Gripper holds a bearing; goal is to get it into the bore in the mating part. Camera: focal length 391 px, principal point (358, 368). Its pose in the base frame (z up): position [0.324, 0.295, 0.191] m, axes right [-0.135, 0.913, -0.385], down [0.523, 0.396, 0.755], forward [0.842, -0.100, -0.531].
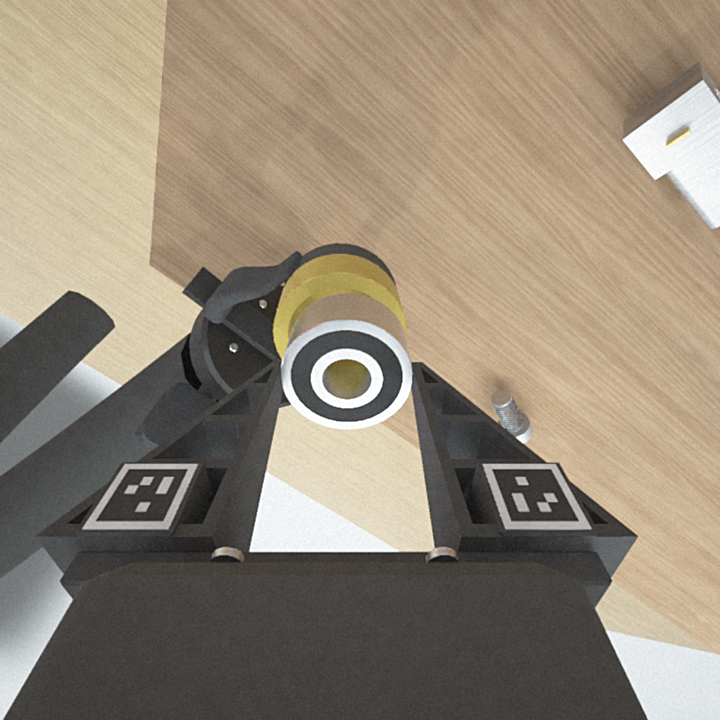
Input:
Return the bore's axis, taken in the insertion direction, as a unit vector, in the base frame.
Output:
[0.39, -0.34, -0.85]
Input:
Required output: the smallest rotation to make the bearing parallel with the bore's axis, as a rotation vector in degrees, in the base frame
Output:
[-2, 1, -1]
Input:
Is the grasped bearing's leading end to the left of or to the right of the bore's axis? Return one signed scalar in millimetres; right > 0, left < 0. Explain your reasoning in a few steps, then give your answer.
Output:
Leading end at (348, 348), bore at (340, 336)
Gap along the axis ≈ 19.6 mm
Pushed straight in, it lands at (347, 322)
Its miss has a component of 7.0 px right
Scale that way ≈ 2.41 px/mm
Offset = 7.0 / 2.41 = 2.9 mm
=> 2.9
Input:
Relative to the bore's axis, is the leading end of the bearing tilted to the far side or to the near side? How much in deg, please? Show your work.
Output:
If it were straight, the bearing would be seen about 32° from end-on
It's seen about 30° from end-on
Its tail end leans 32 - 30 = 2° to the near side, so its leading end points to the far side
=> Far side, 2°
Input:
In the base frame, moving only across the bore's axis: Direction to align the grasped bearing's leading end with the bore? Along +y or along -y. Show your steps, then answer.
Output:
Move right ≈ -2.9 mm, along [-0.11, 0.90, -0.41]
Move to the far side ≈ 6.7 mm, along [0.91, 0.26, 0.31]
y: -2.9 × 0.9 + 6.7 × 0.26 = -0.9 mm
=> -y
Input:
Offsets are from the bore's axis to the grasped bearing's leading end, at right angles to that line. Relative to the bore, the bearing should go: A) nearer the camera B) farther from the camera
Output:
B
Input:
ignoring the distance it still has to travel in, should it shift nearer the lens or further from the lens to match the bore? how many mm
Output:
further from the lens, 6.7 mm
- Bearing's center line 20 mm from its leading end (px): (346, 379)
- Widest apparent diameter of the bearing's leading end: 117 px
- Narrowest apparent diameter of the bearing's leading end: 101 px
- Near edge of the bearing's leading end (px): (347, 293)
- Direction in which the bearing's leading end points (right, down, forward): [0.00, -0.55, 0.84]
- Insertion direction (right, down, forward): [-0.04, -0.58, 0.82]
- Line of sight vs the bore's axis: 31°
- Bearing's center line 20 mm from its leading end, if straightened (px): (349, 380)
